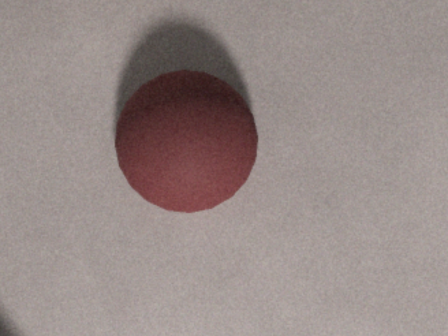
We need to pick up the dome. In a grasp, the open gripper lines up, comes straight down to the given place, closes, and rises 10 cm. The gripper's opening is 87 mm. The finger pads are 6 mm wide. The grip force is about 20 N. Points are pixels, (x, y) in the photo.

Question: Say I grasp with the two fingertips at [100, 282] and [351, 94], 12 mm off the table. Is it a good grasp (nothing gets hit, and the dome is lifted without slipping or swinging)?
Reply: No
